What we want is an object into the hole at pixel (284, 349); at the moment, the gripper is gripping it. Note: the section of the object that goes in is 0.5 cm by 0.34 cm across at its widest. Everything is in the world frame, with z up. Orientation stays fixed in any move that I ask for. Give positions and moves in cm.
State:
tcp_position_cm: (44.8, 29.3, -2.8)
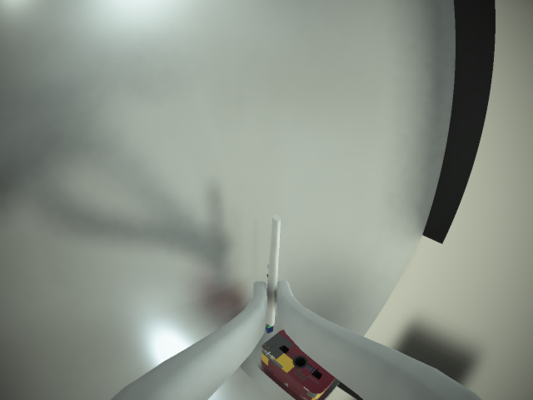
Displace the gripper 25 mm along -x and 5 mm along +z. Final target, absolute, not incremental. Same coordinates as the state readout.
(42.3, 29.3, -2.3)
